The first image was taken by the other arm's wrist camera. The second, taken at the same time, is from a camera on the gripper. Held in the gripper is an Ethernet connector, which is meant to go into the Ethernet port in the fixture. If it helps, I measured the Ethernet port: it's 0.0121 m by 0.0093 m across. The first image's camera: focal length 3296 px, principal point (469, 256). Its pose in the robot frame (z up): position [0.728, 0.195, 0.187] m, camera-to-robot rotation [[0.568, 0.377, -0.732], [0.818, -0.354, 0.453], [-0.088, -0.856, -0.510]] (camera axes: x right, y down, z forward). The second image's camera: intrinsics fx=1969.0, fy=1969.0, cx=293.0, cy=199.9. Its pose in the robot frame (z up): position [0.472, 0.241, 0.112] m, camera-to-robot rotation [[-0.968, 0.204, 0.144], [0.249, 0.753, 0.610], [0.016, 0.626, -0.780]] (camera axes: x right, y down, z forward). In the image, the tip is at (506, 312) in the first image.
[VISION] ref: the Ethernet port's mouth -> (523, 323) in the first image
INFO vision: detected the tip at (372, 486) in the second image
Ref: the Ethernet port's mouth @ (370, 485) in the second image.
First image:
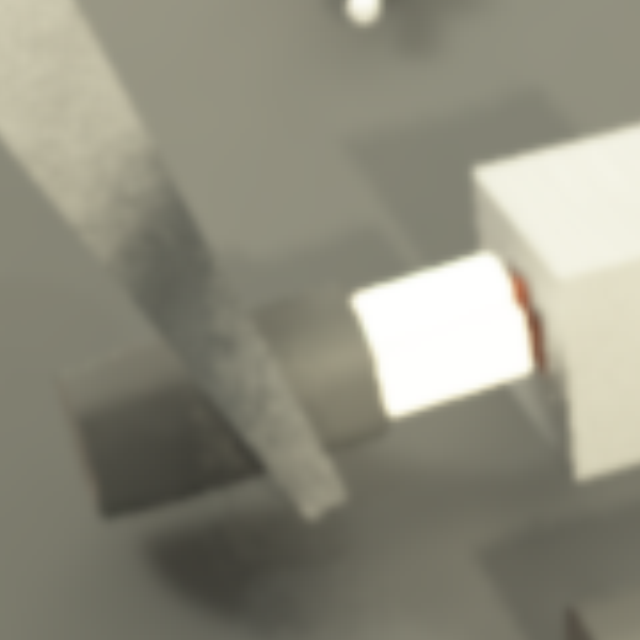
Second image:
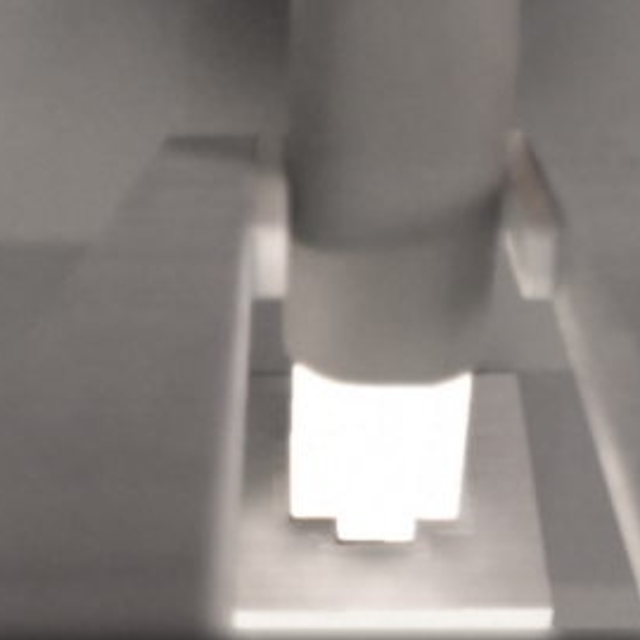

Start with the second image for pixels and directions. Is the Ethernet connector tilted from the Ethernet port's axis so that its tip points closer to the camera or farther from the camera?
closer

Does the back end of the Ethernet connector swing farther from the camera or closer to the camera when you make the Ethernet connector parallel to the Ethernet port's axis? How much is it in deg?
closer, 4°

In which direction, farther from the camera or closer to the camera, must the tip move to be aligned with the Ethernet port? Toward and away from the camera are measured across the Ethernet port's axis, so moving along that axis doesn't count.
farther

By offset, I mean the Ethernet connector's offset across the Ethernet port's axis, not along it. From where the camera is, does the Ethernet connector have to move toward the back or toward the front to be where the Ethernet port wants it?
back

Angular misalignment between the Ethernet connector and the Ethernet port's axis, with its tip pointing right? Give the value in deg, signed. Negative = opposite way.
-1

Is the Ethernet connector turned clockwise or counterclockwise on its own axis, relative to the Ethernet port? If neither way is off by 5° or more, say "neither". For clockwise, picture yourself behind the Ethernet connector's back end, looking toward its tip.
neither

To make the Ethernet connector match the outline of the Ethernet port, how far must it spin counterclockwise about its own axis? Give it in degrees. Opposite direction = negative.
1
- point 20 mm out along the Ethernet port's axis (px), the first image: (335, 374)
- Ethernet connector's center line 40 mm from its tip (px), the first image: (124, 434)
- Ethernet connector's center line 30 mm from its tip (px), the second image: (395, 141)
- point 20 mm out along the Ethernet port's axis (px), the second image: (379, 281)
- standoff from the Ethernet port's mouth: 1.7 mm
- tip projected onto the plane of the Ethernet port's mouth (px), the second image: (371, 502)
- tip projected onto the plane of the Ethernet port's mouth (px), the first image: (522, 308)

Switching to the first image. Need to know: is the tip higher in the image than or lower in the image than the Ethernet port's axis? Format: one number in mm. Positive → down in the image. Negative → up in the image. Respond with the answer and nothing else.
-1.5

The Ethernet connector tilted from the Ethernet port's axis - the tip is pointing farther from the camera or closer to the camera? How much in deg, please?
closer, 3°
